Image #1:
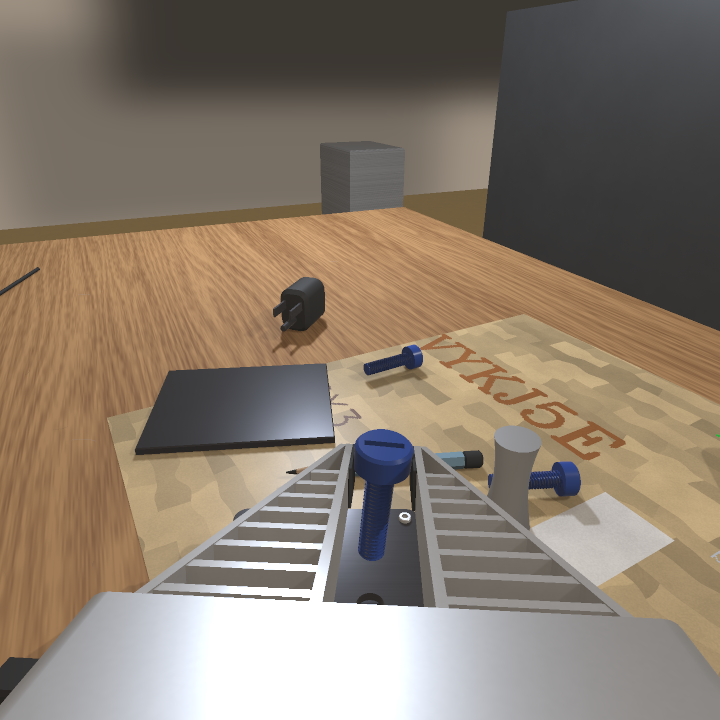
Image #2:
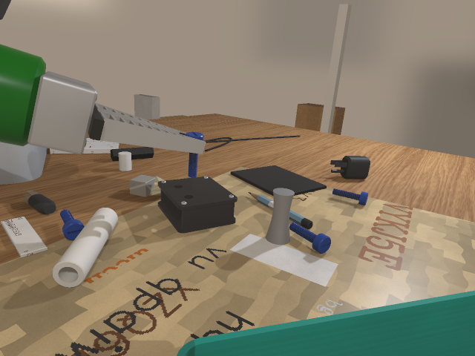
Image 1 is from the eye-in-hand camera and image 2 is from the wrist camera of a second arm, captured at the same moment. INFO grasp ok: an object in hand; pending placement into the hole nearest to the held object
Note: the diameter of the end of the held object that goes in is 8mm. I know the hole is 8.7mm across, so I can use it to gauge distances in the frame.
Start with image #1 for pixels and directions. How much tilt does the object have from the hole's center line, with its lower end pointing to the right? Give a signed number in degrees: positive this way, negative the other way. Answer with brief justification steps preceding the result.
Lower end at (371, 551)
30 mm back along its center line: (381, 469)
If it were straight, that would be at (372, 468)
The difference has a component of 8.7 px to the right
At about 3.78 px/mm, that's 8.7 / 3.78 = 2.3 mm
Its rear end leans asin(2.3 / 30) = 4° that way, so its lower end points to the left
Answer: -4

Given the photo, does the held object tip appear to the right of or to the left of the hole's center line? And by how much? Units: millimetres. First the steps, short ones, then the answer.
Lower end at (371, 551), hole at (370, 604)
Gap along the axis ≈ 19.5 mm
Pushed straight in, it lands at (370, 597)
Its miss has a component of 0.0 px to the right
Scale that way ≈ 3.28 px/mm
Offset = 0.0 / 3.28 = 0.0 mm
Answer: 0.0 mm

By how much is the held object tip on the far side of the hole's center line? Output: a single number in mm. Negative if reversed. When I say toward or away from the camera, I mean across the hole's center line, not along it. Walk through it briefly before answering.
Image #1: lower end at (371, 551), hole at (370, 604)
Image #2: lower end at (192, 176), hole at (188, 196)
Let g be the gap along the axis, d the offset away from image #1's camera, and s the offset to the right in image #1
s ≈ 0.0 mm
In image #1 it looks 14.2 mm out along the axis: 0.62 g + 0.78 d = 14.2
In image #2 it looks 18.4 mm out along the axis: 0.93 g + 0.13 d - 0.35 s = 18.4
Solving: g = 19.4 mm, d = 2.8 mm
Answer: 2.8
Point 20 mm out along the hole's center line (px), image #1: (371, 557)
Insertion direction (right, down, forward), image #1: [0.00, 0.89, 0.46]
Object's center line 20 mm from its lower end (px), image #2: (193, 154)
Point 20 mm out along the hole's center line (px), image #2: (189, 175)
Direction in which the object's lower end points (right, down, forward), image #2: [-0.11, 0.92, 0.38]
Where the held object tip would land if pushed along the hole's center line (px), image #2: (191, 196)
